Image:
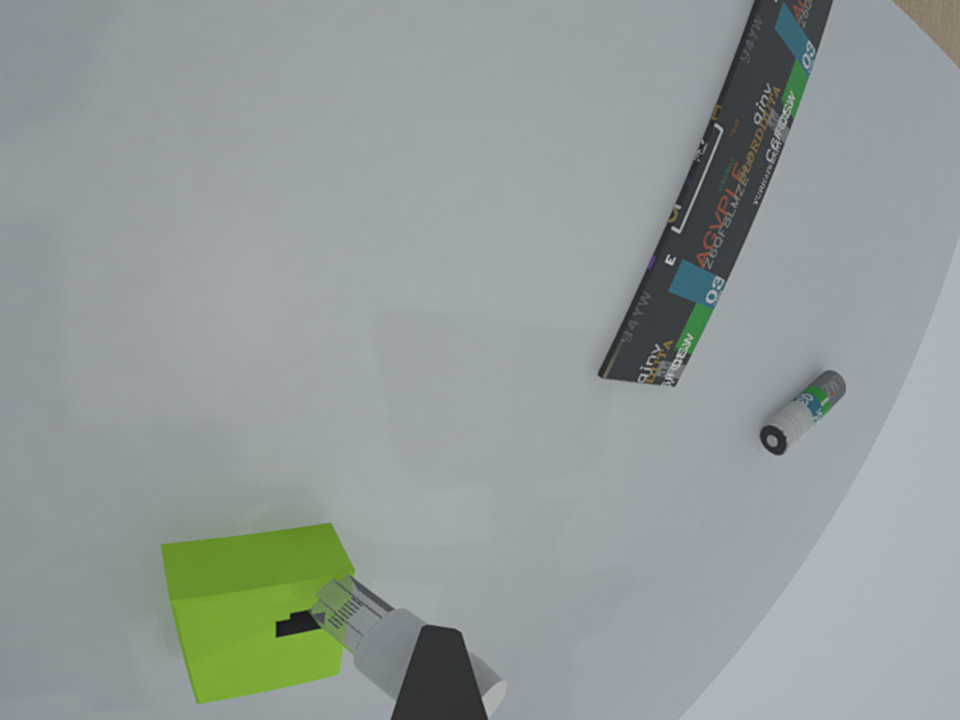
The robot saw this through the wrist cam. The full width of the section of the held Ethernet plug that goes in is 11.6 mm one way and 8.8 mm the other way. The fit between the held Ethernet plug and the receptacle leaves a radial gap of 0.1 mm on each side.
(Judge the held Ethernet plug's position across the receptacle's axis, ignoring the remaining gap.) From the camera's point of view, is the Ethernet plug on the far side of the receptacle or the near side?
The near side

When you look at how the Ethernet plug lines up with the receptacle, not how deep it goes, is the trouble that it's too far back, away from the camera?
No

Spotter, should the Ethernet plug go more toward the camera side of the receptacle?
No

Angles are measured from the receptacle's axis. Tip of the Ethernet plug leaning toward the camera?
No

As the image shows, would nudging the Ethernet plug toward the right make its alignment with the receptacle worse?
Yes

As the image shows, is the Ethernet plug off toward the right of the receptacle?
Yes

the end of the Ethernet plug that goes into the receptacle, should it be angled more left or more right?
right

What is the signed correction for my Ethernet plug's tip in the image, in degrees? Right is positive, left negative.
20°

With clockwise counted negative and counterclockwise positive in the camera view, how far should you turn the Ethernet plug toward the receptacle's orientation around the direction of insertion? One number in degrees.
-24°

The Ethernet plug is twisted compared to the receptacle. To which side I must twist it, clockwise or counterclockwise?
Clockwise

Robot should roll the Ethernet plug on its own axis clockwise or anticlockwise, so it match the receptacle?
clockwise
